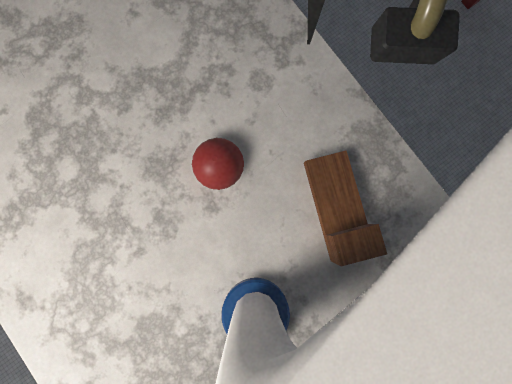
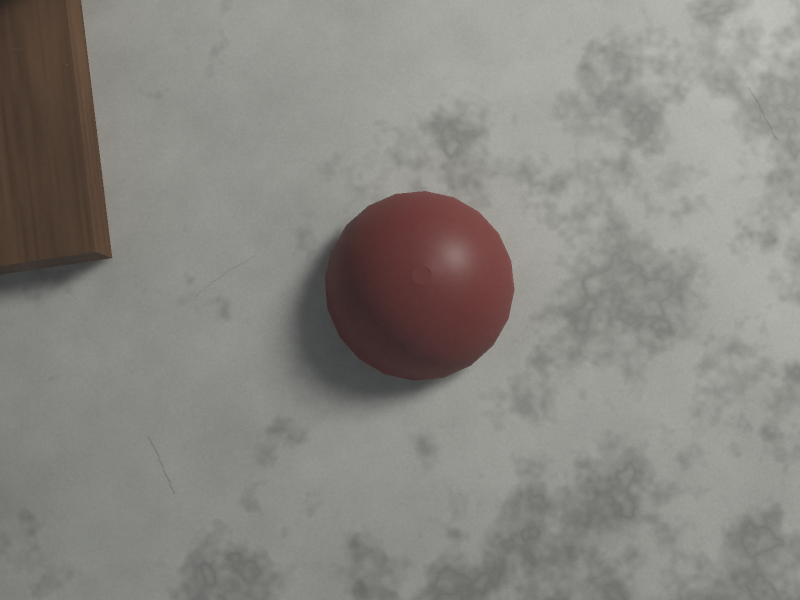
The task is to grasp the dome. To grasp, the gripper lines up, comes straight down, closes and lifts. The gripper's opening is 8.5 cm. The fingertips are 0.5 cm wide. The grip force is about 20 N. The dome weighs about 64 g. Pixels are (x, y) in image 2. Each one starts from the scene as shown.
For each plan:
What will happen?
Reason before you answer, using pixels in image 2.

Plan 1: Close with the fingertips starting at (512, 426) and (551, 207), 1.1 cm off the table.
Way in: clear.
Between the pads: nothing. They close 0.6 cm to the side of it.
Answer: The fingers miss it, and close on air.

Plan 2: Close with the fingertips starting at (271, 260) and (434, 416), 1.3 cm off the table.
Way in: clear.
The fingers overlap it by 0.8 cm from their tips.
They meet a corner or a slope.
That's too steep for friction to hold.
Answer: It slips out as the fingers close.
